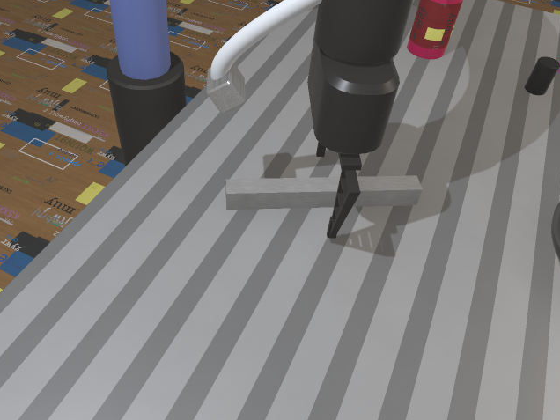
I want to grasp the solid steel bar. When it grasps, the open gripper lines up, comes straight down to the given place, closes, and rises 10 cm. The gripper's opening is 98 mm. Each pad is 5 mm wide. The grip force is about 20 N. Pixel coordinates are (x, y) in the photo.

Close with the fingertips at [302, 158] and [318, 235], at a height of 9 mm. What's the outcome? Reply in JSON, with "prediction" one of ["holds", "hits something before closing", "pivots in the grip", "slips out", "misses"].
{"prediction": "holds"}
